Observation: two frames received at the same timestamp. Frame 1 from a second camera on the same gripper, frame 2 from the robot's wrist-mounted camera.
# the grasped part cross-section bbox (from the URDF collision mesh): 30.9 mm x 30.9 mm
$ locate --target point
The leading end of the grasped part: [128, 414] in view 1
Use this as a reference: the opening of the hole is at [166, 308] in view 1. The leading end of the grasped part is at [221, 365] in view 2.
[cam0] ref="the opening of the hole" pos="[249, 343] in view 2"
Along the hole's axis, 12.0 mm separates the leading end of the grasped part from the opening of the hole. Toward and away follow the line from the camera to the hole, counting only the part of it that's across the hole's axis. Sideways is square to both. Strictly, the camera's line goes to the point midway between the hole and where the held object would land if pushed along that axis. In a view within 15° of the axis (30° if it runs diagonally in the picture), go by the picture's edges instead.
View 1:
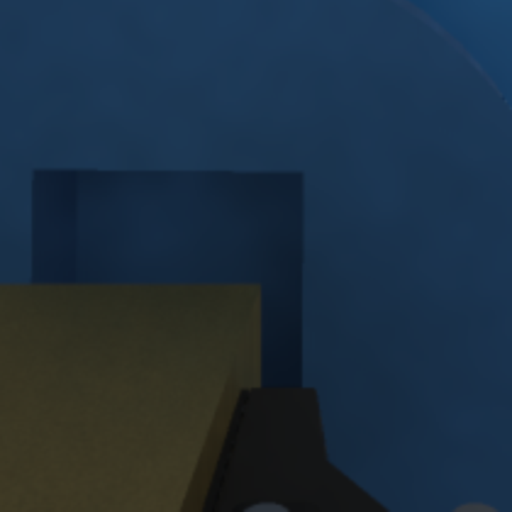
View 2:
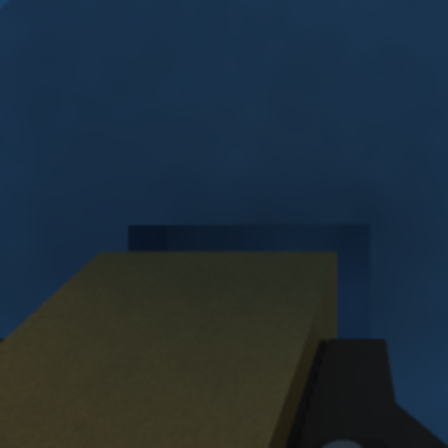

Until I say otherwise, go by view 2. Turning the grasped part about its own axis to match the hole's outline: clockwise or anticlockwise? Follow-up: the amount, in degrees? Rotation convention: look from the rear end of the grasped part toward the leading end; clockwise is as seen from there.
0°

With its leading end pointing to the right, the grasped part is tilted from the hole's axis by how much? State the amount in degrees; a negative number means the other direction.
1

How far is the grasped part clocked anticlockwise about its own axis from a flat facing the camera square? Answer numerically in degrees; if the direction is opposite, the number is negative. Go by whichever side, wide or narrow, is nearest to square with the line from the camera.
28

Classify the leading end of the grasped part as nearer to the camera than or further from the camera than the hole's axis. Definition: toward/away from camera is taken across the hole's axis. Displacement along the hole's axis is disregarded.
Nearer

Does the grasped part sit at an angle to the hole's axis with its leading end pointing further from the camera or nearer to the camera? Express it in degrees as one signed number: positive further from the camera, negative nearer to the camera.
1
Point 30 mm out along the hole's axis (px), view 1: [49, 489]
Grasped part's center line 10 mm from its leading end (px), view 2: [188, 428]
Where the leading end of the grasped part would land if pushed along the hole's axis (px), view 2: [250, 306]
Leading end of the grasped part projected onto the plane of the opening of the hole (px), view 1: [165, 351]

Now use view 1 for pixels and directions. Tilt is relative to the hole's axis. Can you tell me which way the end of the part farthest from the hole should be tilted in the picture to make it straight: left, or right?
Left

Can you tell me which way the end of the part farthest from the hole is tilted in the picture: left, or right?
Right
